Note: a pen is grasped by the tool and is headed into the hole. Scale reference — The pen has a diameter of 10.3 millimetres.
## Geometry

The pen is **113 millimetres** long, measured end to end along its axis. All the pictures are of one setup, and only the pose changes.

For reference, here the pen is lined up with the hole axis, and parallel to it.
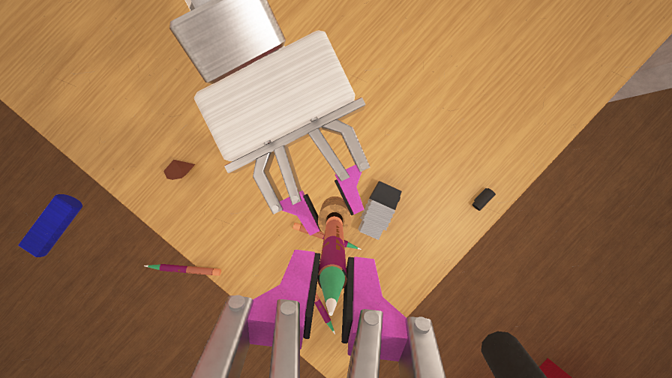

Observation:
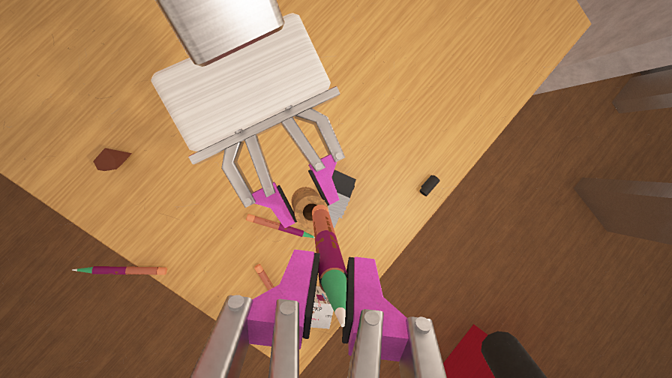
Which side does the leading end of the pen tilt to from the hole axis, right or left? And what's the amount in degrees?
5 deg right
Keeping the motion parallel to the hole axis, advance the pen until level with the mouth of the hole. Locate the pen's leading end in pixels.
(318, 209)
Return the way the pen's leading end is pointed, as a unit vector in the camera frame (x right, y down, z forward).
[-0.10, -0.20, 0.97]
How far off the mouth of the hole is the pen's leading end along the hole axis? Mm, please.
Can't tell exactly from nearly end-on: probably 4 to 25 mm. A side view would help.

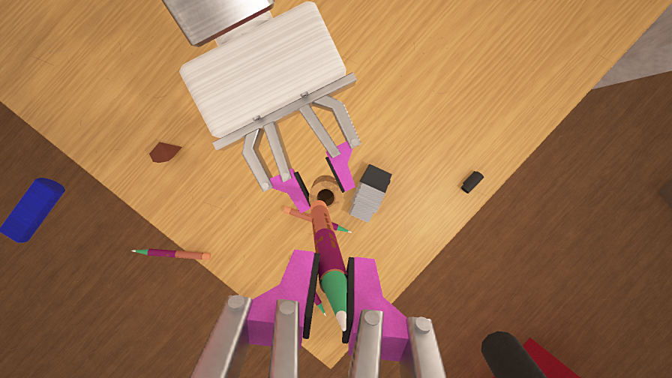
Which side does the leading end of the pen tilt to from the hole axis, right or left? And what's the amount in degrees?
5 deg left
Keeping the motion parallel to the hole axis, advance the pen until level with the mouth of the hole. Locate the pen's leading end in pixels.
(318, 204)
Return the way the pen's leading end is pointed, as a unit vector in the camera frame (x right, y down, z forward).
[-0.12, -0.23, 0.97]
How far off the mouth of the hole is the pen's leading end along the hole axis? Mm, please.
Can't tell exactly from nearly end-on: probably 7 to 28 mm. A side view would help.

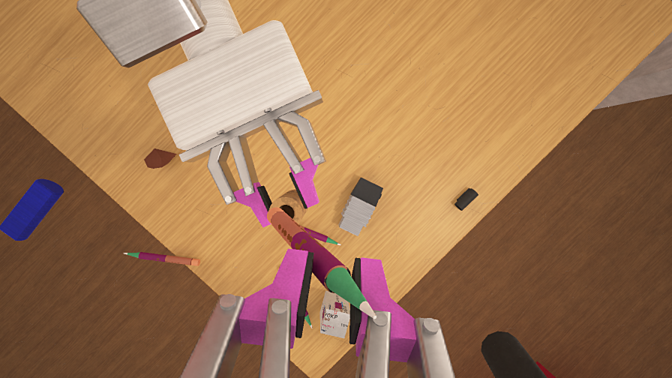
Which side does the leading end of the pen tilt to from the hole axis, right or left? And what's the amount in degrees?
26 deg left
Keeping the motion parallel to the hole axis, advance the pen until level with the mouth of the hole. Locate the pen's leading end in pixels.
(280, 210)
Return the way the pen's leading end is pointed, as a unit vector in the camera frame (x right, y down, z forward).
[-0.42, -0.18, 0.89]
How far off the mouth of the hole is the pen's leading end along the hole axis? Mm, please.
Can't tell exactly from nearly end-on: probably 12 to 34 mm. A side view would help.

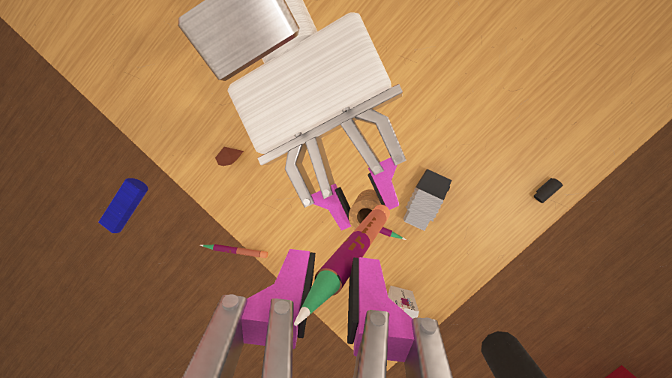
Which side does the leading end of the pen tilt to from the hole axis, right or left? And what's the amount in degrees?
10 deg right
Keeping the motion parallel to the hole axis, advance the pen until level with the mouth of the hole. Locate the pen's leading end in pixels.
(382, 211)
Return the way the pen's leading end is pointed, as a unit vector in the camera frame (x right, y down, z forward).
[0.34, -0.21, 0.92]
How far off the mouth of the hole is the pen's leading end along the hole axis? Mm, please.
Can't tell exactly from nearly end-on: probably 0 to 20 mm. A side view would help.

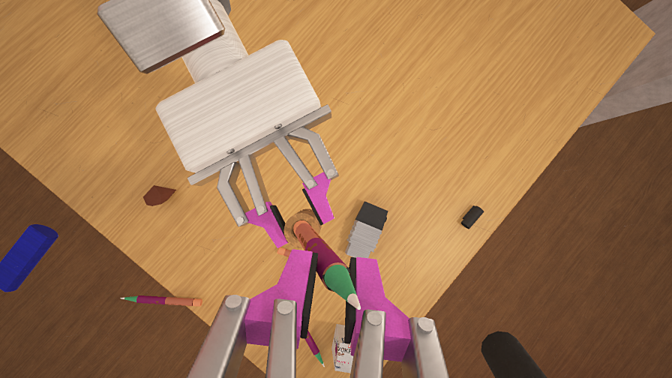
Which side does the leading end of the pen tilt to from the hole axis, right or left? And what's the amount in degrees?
14 deg left
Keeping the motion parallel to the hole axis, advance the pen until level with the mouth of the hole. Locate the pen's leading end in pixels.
(301, 228)
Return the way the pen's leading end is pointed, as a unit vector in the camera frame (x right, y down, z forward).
[-0.24, -0.07, 0.97]
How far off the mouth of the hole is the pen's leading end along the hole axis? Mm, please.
Can't tell exactly from nearly end-on: probably 0 to 17 mm. A side view would help.

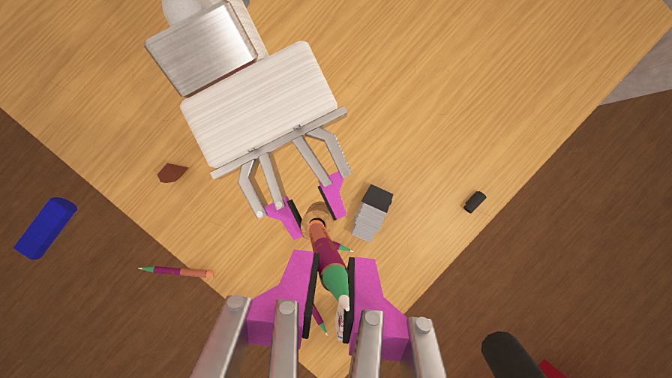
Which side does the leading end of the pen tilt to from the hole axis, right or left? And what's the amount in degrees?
8 deg left
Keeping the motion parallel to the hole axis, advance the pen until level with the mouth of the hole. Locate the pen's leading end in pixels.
(317, 222)
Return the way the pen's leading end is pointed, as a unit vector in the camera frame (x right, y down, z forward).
[-0.14, -0.07, 0.99]
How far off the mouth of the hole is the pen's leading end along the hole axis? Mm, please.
Can't tell exactly from nearly end-on: probably 10 to 33 mm. A side view would help.
